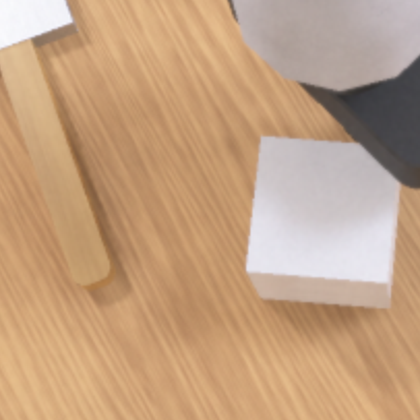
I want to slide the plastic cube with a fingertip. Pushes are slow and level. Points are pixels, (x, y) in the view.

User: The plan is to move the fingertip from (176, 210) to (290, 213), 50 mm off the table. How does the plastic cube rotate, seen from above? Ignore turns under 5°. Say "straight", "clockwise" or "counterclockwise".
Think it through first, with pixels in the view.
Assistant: In the view, it goes mostly right.
The center of mass is at (327, 225). Projected to the push's height, it's at (324, 213).
The push's line passes through the center of mass.
Pushing right, through the center of mass, slides it with almost no turn.
Answer: straight
